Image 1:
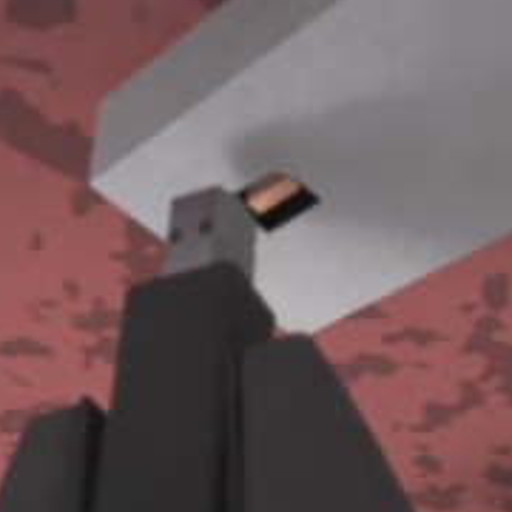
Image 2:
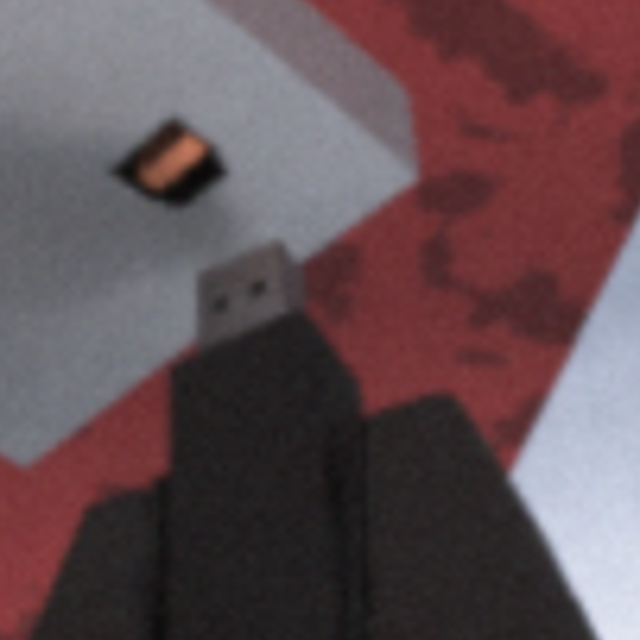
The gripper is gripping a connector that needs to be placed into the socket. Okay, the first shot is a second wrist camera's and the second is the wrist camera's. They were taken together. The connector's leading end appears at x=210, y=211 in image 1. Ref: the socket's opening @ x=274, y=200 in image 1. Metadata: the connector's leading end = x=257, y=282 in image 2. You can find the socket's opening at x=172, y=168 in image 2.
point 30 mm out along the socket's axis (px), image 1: x=272, y=413

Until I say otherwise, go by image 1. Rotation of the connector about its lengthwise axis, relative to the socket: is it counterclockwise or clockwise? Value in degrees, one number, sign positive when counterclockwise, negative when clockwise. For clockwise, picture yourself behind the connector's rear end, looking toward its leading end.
-15.8
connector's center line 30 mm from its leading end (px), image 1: x=186, y=454
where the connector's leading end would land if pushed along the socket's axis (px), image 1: x=213, y=156
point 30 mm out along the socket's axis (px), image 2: x=158, y=418

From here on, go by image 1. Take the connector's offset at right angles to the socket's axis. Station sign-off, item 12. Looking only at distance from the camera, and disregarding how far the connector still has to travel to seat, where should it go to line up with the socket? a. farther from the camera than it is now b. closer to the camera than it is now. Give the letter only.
a

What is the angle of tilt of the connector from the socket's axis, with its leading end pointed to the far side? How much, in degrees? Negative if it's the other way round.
-2.7

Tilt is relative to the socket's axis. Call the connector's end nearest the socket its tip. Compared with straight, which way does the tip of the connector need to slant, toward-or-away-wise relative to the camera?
Away from the camera
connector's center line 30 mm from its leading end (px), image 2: x=276, y=547
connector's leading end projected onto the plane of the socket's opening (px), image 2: x=257, y=221

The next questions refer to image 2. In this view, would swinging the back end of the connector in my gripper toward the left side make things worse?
No

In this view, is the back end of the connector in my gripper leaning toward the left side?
No
